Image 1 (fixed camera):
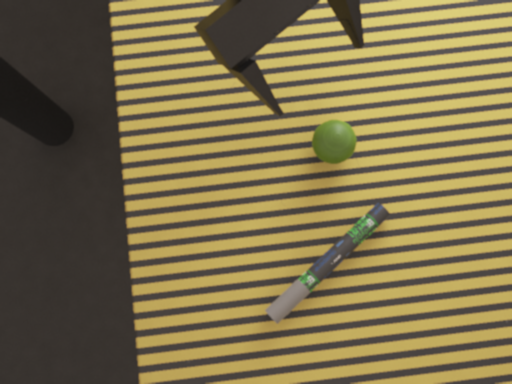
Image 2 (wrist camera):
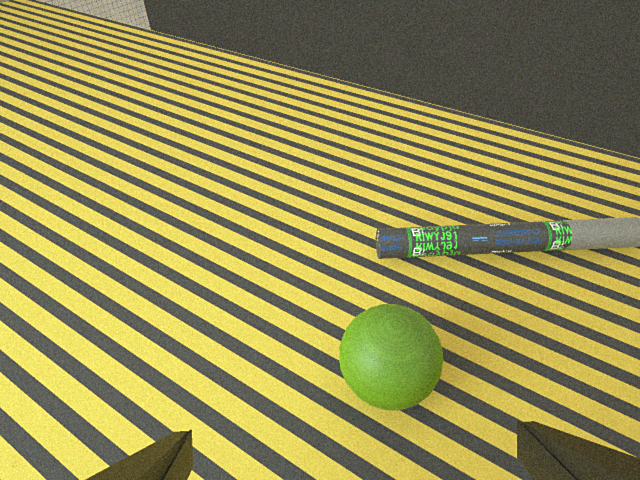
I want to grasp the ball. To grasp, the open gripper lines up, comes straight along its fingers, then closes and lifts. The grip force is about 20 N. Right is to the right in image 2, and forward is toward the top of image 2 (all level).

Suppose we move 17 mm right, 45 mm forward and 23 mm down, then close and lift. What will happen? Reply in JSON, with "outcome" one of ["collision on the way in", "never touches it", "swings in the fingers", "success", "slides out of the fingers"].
{"outcome": "success"}

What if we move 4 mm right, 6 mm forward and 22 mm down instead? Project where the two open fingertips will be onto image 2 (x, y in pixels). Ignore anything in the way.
(222, 456) and (502, 448)

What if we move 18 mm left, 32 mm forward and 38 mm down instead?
(182, 402) and (413, 396)
